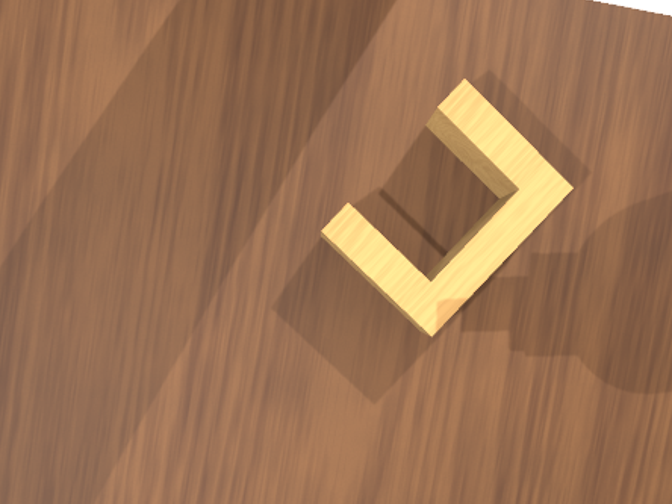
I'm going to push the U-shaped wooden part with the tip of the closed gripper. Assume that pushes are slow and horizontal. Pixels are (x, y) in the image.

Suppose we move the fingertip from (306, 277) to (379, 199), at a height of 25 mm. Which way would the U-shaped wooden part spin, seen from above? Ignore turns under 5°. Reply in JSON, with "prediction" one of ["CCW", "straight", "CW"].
{"prediction": "CW"}
